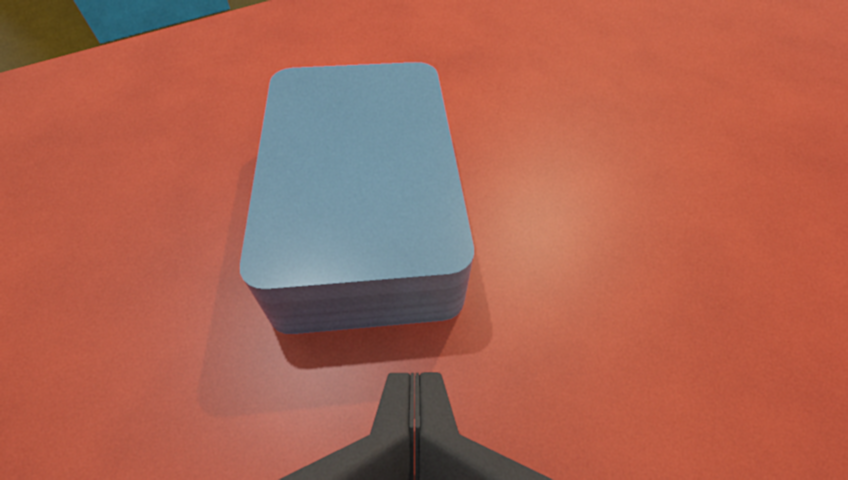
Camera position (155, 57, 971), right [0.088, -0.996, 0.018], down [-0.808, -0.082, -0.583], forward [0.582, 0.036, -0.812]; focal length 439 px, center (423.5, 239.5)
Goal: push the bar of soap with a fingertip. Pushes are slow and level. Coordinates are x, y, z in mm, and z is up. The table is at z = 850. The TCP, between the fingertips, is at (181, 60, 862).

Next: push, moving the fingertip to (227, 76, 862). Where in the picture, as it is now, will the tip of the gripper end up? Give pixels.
(375, 252)

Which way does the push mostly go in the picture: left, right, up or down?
up

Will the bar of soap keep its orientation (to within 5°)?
Yes
